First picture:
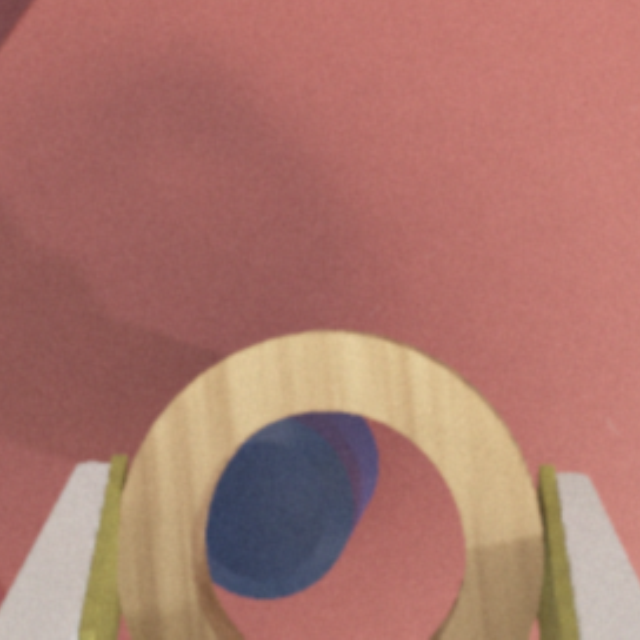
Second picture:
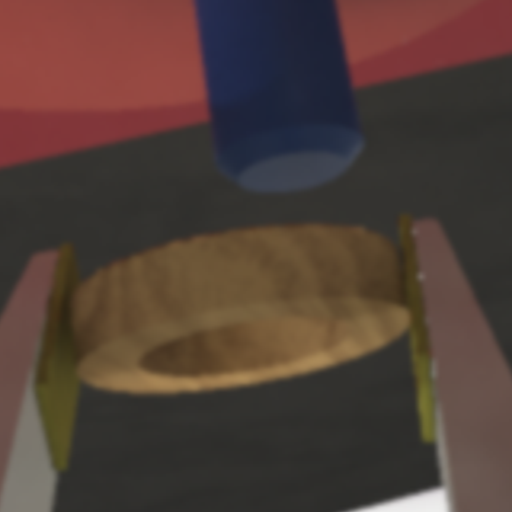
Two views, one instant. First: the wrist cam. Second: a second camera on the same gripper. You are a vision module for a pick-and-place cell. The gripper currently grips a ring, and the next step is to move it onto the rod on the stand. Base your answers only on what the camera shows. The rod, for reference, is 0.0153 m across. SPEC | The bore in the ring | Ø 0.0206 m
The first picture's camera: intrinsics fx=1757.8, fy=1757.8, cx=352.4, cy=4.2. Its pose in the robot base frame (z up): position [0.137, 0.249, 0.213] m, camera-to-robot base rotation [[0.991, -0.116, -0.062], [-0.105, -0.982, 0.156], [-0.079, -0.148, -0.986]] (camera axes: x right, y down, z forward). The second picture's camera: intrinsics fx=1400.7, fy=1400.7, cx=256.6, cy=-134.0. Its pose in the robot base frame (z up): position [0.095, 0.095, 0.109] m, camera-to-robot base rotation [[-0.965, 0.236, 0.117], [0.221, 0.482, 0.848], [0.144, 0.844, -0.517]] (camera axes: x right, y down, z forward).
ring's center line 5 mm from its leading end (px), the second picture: (243, 330)
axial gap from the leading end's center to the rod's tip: 10 mm
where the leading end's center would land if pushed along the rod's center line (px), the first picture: (345, 520)
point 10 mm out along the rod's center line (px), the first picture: (244, 527)
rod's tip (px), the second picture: (293, 172)
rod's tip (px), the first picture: (261, 509)
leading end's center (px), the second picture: (235, 278)
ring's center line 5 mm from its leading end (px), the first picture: (329, 548)
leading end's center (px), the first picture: (335, 538)
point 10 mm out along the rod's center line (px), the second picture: (309, 270)
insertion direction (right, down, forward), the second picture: [-0.14, -0.84, 0.52]
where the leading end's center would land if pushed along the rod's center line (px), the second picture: (222, 182)
